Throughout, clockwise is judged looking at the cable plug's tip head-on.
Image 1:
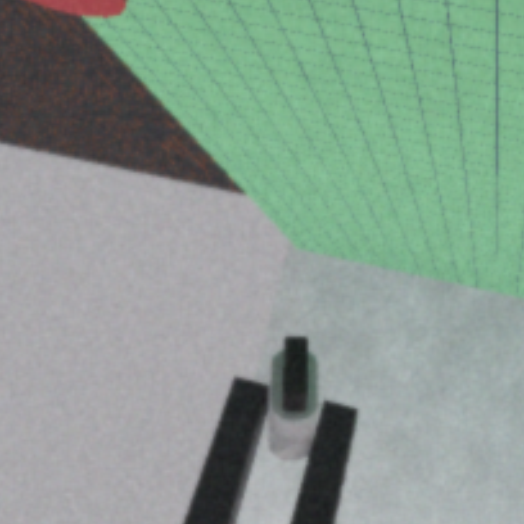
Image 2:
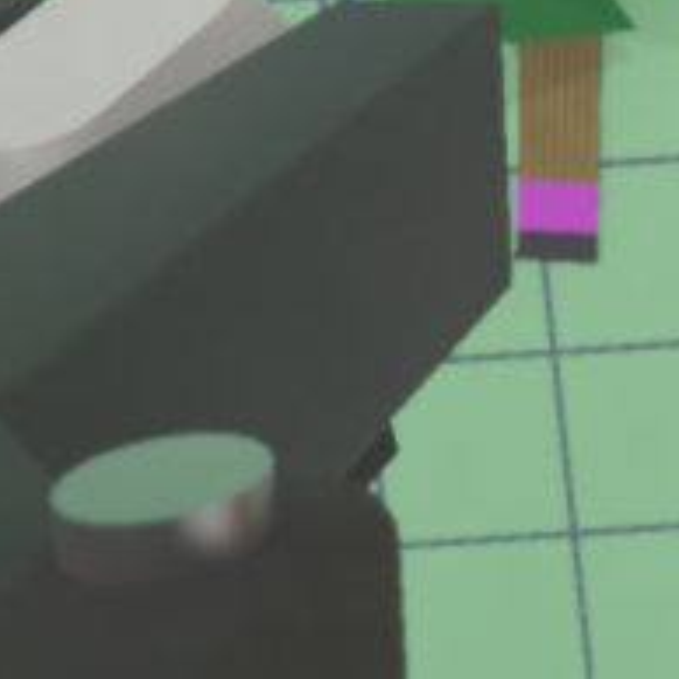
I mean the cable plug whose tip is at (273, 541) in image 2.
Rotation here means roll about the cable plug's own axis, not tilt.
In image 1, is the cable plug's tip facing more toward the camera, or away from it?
Toward
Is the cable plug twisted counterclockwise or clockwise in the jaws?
Counterclockwise
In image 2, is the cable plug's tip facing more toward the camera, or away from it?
Away
